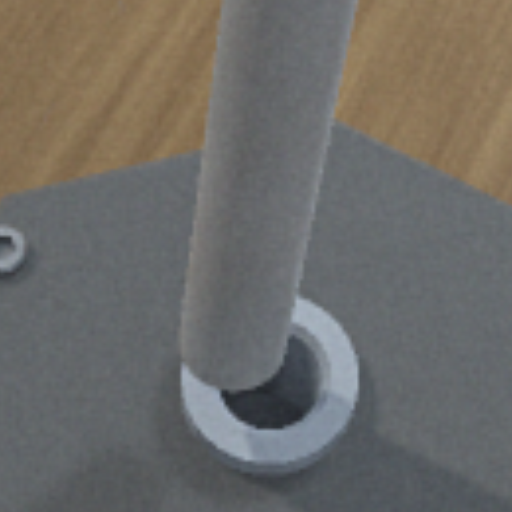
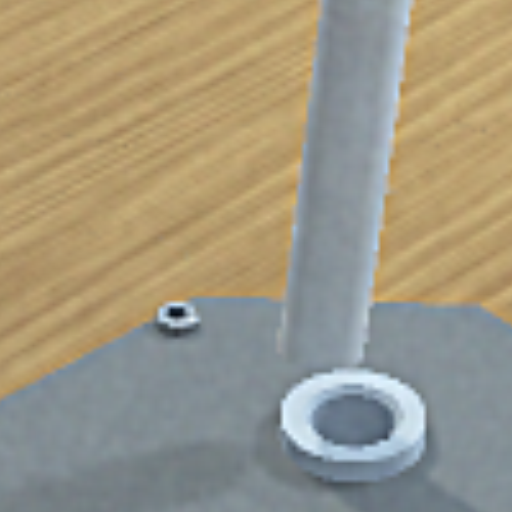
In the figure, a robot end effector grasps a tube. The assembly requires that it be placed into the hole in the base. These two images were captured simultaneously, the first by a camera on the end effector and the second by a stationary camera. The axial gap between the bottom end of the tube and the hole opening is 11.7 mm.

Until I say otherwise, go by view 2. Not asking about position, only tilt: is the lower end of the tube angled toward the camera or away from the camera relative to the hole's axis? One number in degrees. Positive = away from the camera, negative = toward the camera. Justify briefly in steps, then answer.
Lower end at (320, 350)
50 mm back along its center line: (359, 51)
If it were straight, that would be at (327, 71)
The difference has a component of 24.5 px away from the camera
At about 3.79 px/mm, that's 24.5 / 3.79 = 6.5 mm
Its tail end leans asin(6.5 / 50) = 7° that way, so its lower end points toward the camera
Answer: -7
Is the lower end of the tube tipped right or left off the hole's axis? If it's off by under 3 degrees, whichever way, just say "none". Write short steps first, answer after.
Lower end at (320, 350)
50 mm back along its center line: (359, 51)
If it were straight, that would be at (327, 71)
The difference has a component of 31.5 px right
At about 7.0 px/mm, that's 31.5 / 7.0 = 4.5 mm
Its tail end leans asin(4.5 / 50) = 5° that way, so its lower end points left
Answer: left
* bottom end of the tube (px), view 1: (232, 343)
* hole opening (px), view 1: (270, 375)
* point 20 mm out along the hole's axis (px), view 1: (280, 308)
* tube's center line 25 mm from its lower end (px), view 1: (252, 220)
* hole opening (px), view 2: (353, 415)
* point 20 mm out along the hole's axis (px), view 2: (356, 310)
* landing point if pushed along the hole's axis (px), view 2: (319, 411)
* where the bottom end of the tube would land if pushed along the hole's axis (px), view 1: (228, 380)
